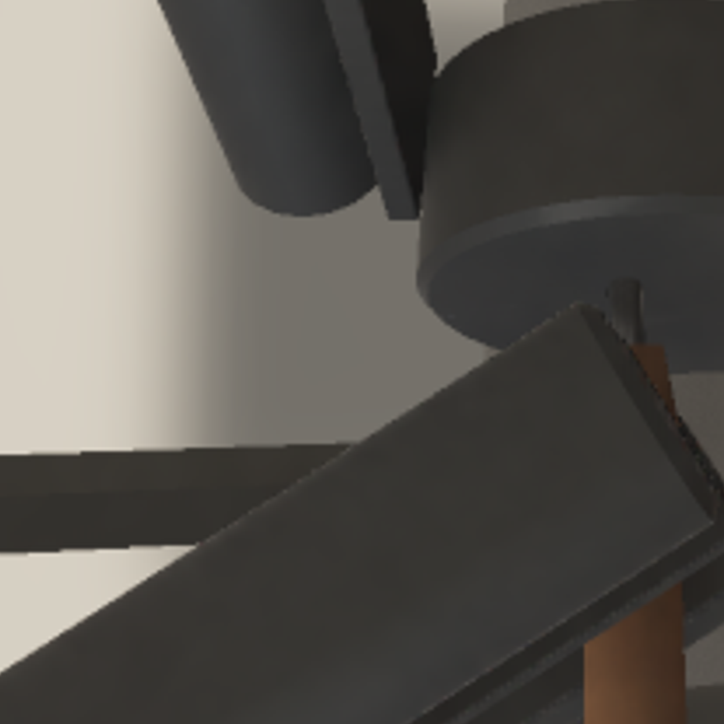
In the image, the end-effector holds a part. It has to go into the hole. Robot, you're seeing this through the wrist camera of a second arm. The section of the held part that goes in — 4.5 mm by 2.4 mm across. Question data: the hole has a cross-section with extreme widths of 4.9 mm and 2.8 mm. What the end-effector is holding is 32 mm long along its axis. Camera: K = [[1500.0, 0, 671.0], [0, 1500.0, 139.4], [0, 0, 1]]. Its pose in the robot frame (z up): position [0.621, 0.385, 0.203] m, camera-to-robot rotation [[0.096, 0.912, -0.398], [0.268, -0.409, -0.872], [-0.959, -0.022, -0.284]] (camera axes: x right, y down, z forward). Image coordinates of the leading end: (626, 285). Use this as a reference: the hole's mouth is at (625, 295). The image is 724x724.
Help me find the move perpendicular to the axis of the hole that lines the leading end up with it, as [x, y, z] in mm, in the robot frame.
[0.1, -3.1, -0.7]
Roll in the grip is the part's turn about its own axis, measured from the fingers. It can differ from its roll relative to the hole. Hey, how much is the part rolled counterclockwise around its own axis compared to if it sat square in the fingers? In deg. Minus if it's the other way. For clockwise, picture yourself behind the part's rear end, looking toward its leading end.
-9
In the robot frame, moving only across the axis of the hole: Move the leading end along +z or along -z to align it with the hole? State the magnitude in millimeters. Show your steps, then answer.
Move right ≈ 0.0 mm, along [0.10, 0.24, -0.97]
Move farther from the camera ≈ 3.1 mm, along [0.02, -0.97, -0.24]
z: 0.0 × -0.97 + 3.1 × -0.24 = -0.7 mm
Answer: -z, 0.7 mm
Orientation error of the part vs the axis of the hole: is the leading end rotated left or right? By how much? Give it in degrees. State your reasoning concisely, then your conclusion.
Leading end at (626, 285)
20 mm back along its center line: (632, 566)
If it were straight, that would be at (622, 563)
The difference has a component of 10.0 px right
At about 14.58 px/mm, that's 10.0 / 14.58 = 0.7 mm
Its rear end leans asin(0.7 / 20) = 2° that way, so its leading end points left
Answer: Left, 2°
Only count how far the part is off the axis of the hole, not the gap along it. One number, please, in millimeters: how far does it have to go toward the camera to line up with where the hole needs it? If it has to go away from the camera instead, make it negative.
-3.1 mm
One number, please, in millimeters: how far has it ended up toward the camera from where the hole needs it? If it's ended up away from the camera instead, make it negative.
+3.1 mm
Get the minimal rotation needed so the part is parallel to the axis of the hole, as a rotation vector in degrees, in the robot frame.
[0, -3, 3]
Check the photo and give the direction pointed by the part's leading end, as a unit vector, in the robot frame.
[-1.00, 0.06, -0.05]
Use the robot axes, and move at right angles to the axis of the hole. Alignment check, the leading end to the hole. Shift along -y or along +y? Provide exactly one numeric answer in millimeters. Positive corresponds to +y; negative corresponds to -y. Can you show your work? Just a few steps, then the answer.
Move right ≈ 0.0 mm, along [0.10, 0.24, -0.97]
Move farther from the camera ≈ 3.1 mm, along [0.02, -0.97, -0.24]
y: 0.0 × 0.24 + 3.1 × -0.97 = -3.0 mm
Answer: -3.0
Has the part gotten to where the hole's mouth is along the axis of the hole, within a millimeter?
Yes
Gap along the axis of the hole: 0.3 mm
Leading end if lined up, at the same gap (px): (625, 299)
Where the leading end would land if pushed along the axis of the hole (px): (626, 281)
